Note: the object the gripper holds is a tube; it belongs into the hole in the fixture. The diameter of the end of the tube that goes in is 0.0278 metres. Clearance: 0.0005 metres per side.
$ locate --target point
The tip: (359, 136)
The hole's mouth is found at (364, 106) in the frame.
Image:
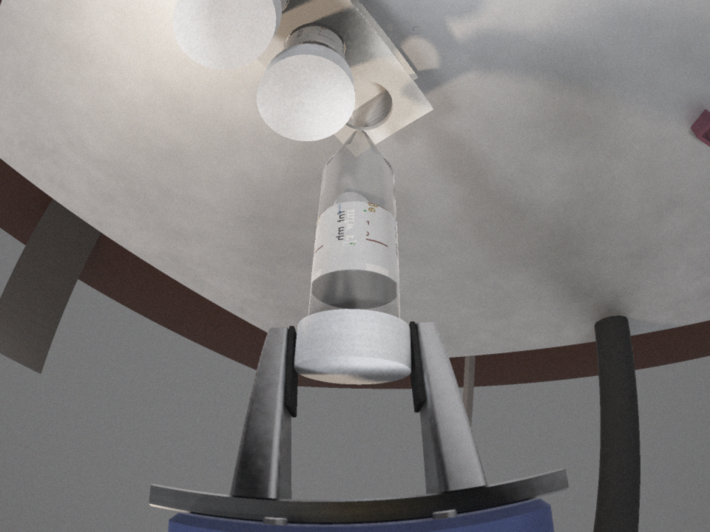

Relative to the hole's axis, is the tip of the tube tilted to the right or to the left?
Right

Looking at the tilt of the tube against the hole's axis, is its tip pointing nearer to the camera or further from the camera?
Nearer

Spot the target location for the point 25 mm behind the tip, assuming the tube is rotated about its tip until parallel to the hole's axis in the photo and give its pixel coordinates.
(362, 169)

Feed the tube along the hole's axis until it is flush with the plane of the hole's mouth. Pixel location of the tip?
(356, 105)

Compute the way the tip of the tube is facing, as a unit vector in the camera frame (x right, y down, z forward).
[0.03, -0.86, 0.51]

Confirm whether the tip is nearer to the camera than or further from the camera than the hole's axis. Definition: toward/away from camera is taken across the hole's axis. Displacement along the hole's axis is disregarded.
Nearer

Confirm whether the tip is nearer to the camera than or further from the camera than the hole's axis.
Nearer

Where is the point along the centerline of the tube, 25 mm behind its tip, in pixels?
(358, 176)

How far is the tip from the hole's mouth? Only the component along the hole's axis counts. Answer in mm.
31.4 mm
